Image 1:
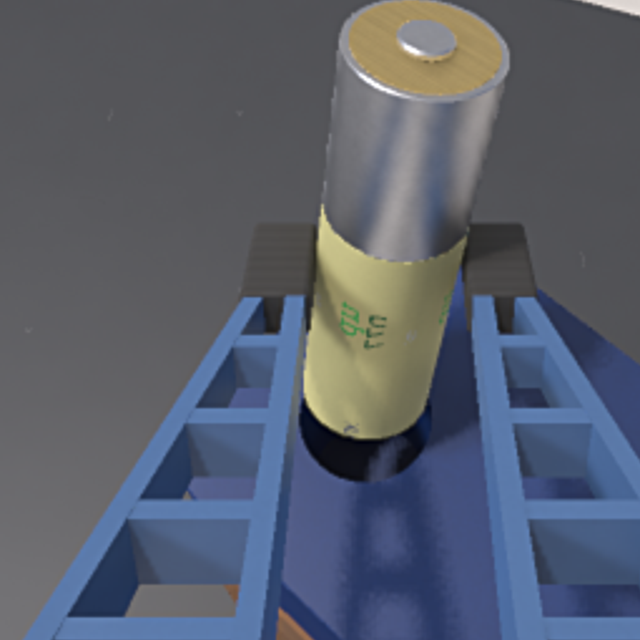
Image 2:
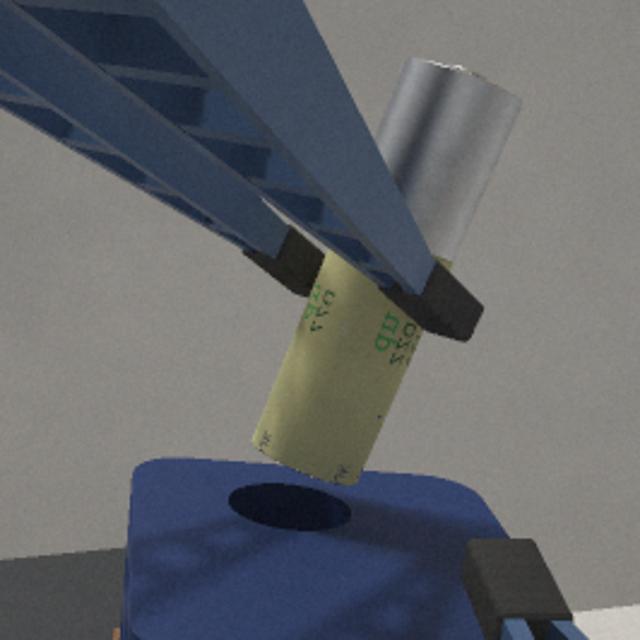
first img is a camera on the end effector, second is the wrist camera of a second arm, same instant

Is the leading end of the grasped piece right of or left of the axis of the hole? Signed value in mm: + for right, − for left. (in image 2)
1.5

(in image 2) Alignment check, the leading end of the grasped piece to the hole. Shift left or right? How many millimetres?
Left, 1.5 mm

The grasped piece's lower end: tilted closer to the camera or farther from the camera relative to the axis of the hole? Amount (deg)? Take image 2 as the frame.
Closer, 7 degrees

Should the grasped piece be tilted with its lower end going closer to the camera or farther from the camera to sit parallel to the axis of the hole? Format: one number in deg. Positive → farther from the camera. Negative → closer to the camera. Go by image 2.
7

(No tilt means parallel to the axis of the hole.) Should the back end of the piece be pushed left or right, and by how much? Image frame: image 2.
Left, 15°

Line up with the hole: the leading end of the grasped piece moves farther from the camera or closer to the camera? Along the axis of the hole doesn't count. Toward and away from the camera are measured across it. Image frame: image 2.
Closer

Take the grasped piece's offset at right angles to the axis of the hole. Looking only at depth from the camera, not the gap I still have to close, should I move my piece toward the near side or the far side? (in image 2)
Toward the near side.

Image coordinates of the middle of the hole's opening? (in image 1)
[365, 416]

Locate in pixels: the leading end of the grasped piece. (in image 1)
[365, 386]

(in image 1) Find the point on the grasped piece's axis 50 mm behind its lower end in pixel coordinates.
[404, 166]

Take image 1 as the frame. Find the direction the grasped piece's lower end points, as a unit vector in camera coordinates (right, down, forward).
[-0.12, 0.70, 0.71]

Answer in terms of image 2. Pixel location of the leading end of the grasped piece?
[303, 462]

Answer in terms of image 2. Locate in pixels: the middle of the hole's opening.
[289, 506]

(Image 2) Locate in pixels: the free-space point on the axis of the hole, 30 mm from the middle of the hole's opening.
[311, 348]

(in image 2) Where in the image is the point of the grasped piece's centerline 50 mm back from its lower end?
[415, 197]

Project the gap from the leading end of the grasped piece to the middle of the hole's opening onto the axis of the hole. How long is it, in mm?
8.2 mm

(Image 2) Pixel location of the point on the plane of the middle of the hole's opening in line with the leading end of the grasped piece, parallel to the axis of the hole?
[298, 503]

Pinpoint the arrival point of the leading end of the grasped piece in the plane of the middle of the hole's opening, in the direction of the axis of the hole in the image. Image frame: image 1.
[366, 404]

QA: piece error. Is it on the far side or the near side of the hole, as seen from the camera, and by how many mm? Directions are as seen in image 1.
Far side, 2.3 mm

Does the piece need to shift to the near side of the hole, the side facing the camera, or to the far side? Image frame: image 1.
near
